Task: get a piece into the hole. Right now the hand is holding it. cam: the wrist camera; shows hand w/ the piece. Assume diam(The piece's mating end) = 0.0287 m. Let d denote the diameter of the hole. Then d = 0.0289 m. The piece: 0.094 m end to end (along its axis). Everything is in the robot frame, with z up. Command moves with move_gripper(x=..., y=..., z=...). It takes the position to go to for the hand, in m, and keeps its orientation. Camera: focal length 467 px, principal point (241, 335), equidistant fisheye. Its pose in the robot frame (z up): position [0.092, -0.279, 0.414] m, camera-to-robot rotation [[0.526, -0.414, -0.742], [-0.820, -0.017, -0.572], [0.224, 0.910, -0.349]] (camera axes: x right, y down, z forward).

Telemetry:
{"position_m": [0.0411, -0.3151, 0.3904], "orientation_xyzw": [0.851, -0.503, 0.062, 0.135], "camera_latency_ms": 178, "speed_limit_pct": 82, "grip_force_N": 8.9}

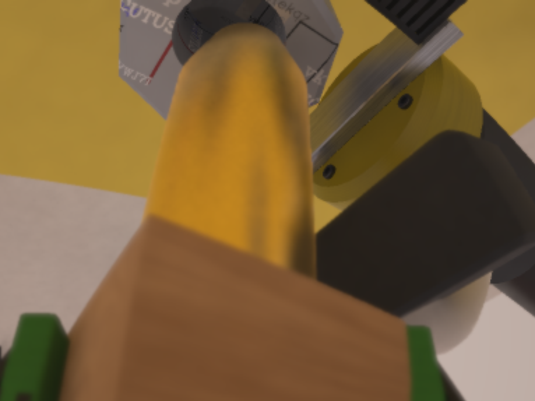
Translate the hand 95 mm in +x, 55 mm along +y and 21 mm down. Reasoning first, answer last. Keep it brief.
Now at [0.0411, -0.3151, 0.3904]
Move by [0.0950, 0.0550, -0.0210]
x: 0.0411 + 0.0950 = 0.1361
y: -0.3151 + 0.0550 = -0.2601
z: 0.3904 - 0.0210 = 0.3694
Final answer: move_gripper(x=0.1361, y=-0.2601, z=0.3694)

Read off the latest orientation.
[0.851, -0.503, 0.062, 0.135]

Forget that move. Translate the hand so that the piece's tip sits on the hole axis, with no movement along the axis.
move_gripper(x=0.0404, y=-0.3107, z=0.3891)
